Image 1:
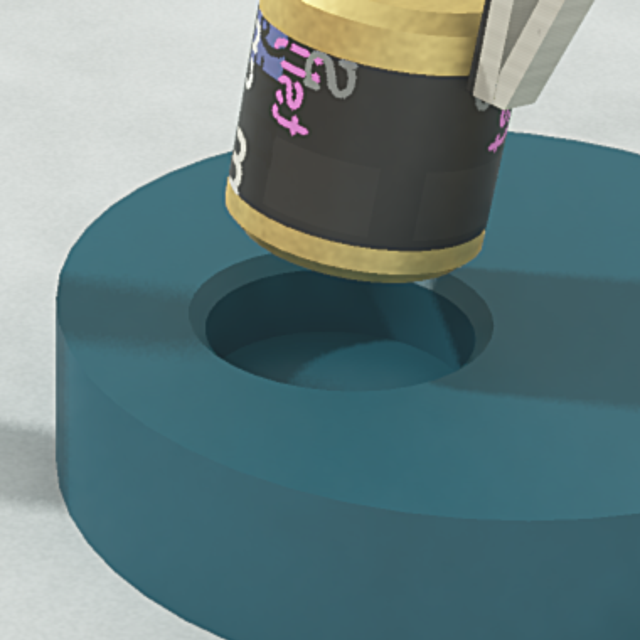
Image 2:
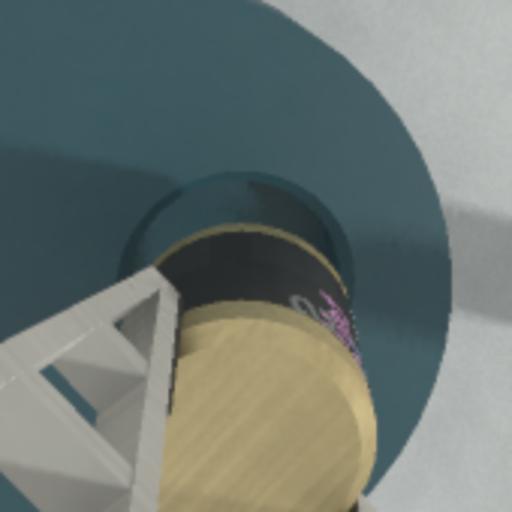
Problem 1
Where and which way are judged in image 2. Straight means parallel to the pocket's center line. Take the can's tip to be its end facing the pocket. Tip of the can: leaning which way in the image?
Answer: Right

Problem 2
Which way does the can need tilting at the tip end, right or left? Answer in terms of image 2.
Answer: Left

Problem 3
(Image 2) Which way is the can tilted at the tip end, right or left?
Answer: Right

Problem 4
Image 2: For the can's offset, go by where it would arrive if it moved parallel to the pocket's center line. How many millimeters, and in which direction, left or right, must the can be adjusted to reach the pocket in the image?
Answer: 0.9 mm, right

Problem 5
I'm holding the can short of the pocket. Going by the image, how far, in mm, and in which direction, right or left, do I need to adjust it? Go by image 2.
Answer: 0.9 mm, right
